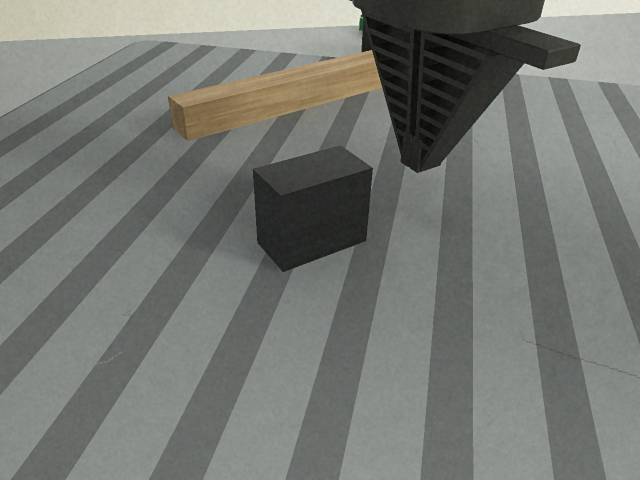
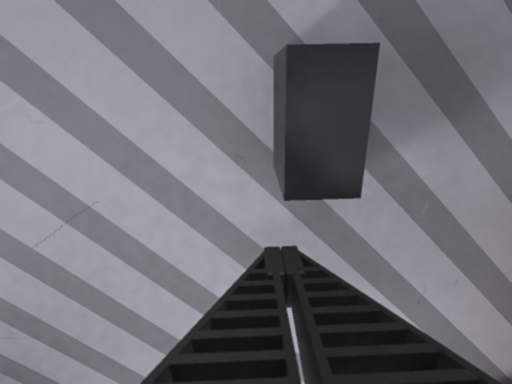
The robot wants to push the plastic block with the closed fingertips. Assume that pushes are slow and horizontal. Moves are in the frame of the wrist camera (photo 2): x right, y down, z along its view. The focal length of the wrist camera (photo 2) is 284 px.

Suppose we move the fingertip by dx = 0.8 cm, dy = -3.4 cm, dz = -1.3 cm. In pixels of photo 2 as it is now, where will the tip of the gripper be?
[309, 168]

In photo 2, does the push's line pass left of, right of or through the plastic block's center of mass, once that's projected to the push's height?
Through it

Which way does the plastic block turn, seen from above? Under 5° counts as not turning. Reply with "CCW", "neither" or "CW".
neither
